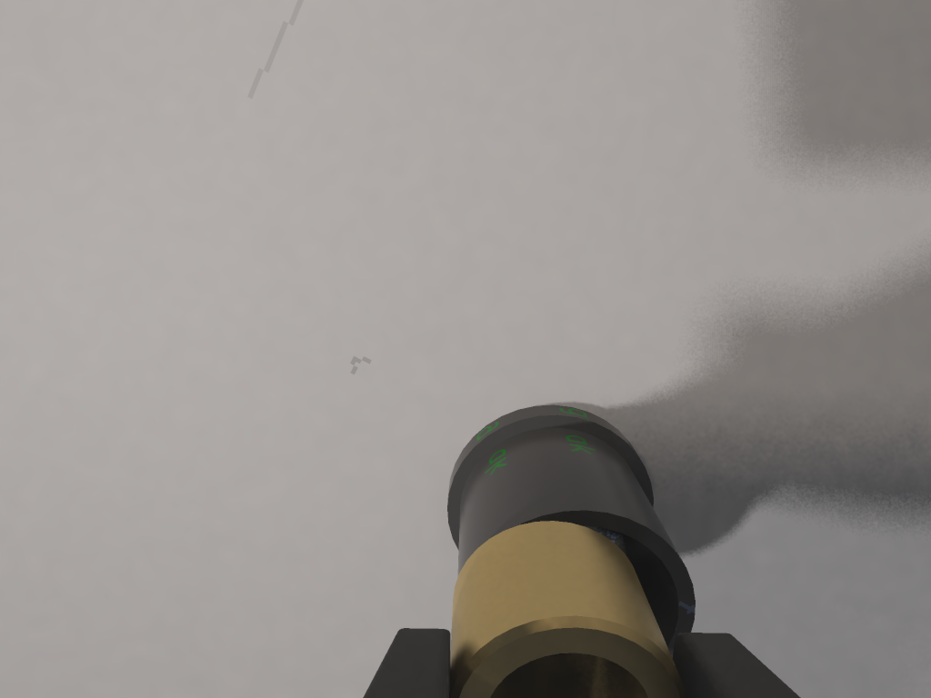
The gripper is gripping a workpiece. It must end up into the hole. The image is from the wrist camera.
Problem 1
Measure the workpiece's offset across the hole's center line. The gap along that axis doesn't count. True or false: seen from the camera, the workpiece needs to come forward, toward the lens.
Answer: False
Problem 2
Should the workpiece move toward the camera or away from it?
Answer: away
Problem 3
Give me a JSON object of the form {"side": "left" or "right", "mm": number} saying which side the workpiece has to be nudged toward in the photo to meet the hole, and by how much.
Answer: {"side": "right", "mm": 3}
